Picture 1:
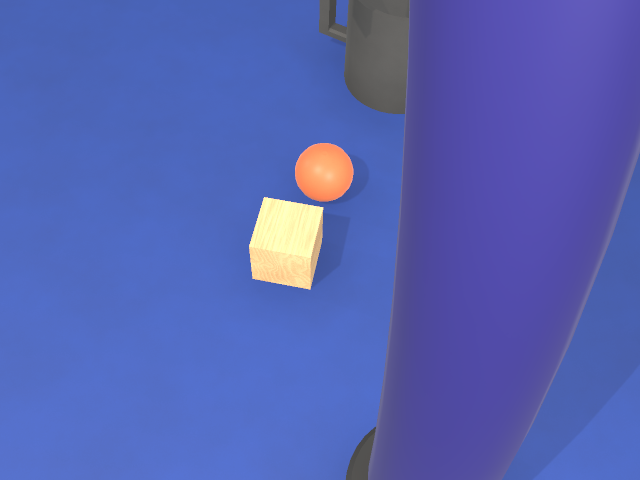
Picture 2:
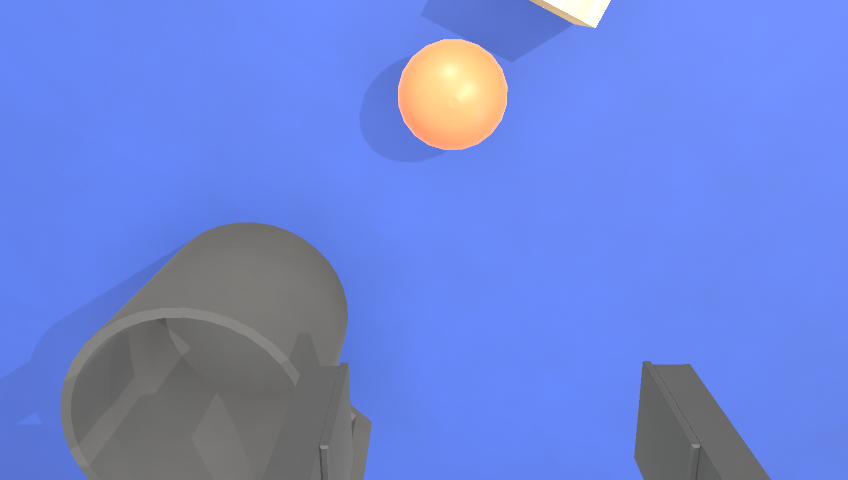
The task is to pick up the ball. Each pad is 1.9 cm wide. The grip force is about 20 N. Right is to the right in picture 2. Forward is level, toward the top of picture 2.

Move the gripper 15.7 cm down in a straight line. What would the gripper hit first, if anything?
Nothing
